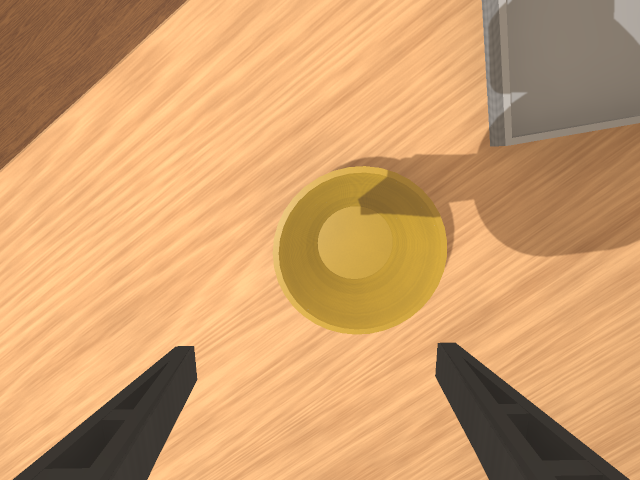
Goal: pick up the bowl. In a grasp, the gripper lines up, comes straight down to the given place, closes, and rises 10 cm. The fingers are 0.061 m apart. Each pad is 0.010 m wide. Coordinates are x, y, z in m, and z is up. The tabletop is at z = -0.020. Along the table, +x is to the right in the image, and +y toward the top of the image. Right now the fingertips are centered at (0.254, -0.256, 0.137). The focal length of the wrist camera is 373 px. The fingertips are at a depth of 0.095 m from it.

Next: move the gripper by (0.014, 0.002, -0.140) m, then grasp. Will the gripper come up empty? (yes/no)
yes

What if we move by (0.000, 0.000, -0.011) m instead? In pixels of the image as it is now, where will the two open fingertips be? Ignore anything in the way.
(208, 341) and (423, 338)

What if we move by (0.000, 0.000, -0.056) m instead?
(239, 284) and (391, 282)

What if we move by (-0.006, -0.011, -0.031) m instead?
(209, 341) and (387, 339)

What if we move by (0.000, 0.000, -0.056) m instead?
(239, 284) and (391, 282)

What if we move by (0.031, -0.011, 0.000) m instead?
(319, 401) and (551, 397)

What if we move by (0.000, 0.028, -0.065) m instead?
(240, 210) and (390, 209)

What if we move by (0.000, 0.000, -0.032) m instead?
(225, 309) and (406, 307)
